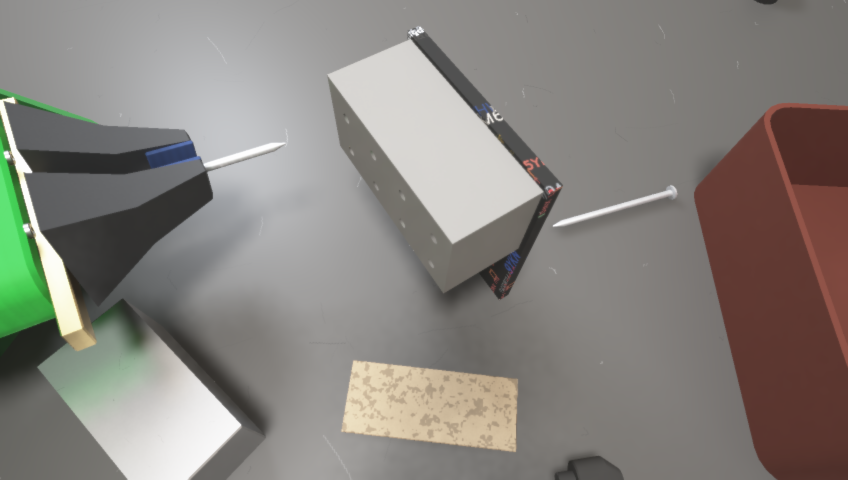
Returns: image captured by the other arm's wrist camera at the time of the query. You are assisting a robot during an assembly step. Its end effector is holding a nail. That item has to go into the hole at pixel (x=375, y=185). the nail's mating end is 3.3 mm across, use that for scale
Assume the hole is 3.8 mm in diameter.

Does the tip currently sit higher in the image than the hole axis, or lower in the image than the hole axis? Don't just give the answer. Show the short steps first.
Tip at (285, 143), hole at (375, 185)
Gap along the axis ≈ 20.0 mm
Pushed straight in, it lands at (331, 122)
Its miss has a component of 76.4 px up in the image
Scale that way ≈ 2.65 px/mm
Offset = 76.4 / 2.65 = 28.8 mm
So: higher
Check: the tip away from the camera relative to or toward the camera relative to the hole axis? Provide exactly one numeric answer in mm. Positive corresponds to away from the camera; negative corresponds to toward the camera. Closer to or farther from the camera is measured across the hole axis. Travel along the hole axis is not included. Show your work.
Tip at (285, 143), hole at (375, 185)
Gap along the axis ≈ 20.0 mm
Pushed straight in, it lands at (331, 122)
Its miss has a component of 11.5 px away from the camera
Scale that way ≈ 0.59 px/mm
Offset = 11.5 / 0.59 = 19.5 mm
So: 19.5
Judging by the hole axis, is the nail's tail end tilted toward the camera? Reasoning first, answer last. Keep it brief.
If it were straight, the nail would be seen about 83° from end-on
It's seen about 99° from end-on
Its tail end leans 99 - 83 = 16° away from the camera, so its tip points toward the camera
So: no
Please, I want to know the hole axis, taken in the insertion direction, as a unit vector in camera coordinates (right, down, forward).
[0.84, -0.47, 0.27]
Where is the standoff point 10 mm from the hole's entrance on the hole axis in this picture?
(352, 197)
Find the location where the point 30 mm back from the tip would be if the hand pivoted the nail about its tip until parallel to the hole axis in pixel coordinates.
(211, 177)
